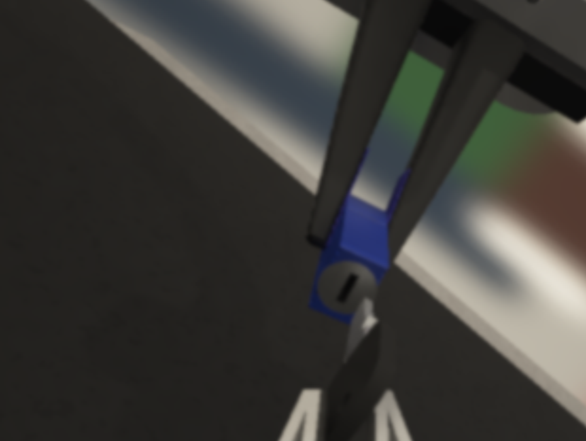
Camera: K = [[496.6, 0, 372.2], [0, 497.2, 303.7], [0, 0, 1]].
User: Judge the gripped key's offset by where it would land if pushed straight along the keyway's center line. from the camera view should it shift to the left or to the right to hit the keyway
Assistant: to the left
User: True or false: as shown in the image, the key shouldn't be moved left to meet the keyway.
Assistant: False
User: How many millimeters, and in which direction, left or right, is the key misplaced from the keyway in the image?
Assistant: 4.6 mm, right
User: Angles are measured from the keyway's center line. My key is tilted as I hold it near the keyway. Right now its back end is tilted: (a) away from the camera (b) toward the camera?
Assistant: b
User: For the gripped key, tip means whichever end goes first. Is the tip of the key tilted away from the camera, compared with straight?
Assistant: Yes
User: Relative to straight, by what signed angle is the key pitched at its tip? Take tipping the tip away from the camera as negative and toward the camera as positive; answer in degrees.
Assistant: -7°
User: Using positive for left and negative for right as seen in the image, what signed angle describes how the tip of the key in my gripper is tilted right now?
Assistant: -2°
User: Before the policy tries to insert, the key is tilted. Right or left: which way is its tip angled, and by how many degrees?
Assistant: Right, 2 degrees
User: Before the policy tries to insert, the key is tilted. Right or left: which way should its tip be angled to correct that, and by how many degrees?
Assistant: Left, 2 degrees
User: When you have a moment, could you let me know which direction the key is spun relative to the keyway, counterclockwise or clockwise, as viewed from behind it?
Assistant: Clockwise
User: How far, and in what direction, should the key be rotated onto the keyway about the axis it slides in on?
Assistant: 6 degrees counterclockwise
